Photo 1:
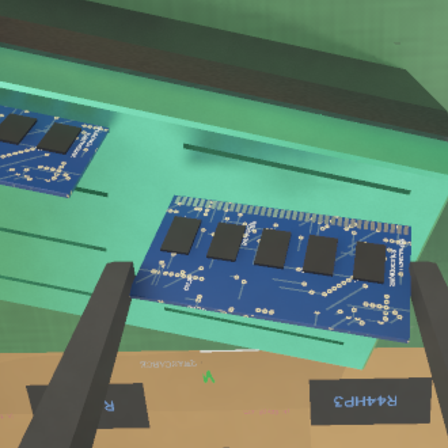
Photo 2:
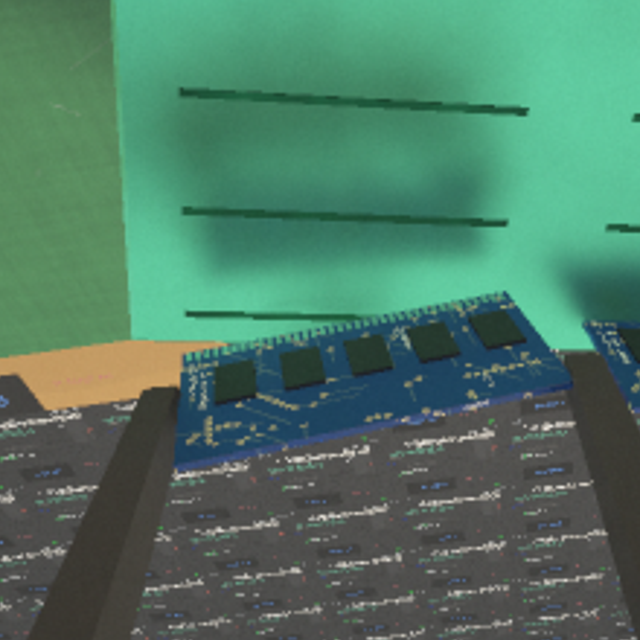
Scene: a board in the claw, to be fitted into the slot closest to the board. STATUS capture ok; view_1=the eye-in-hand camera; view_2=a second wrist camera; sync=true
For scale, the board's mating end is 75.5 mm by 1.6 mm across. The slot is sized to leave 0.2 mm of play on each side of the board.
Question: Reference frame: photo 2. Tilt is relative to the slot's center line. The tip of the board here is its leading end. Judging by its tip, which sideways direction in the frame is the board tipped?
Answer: Left

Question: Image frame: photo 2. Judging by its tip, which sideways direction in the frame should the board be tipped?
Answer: Right

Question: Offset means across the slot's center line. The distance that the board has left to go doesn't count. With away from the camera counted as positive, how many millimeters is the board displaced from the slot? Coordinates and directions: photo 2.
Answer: -6.8 mm

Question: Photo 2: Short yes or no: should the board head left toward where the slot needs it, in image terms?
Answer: Yes

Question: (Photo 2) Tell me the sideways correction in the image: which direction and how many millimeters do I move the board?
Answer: Left, 1.6 mm

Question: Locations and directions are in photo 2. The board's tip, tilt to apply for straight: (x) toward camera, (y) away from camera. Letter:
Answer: x

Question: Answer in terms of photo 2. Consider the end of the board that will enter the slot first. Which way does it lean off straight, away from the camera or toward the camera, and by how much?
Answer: Away from the camera, 5°

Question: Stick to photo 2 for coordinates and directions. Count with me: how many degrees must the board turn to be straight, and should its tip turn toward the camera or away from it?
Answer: 5 degrees, toward the camera.

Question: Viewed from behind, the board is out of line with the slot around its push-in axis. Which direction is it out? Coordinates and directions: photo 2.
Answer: Counterclockwise

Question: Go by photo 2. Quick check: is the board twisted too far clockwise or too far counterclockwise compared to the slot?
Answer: counterclockwise

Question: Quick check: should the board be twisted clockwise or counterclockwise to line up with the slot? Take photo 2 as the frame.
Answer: clockwise
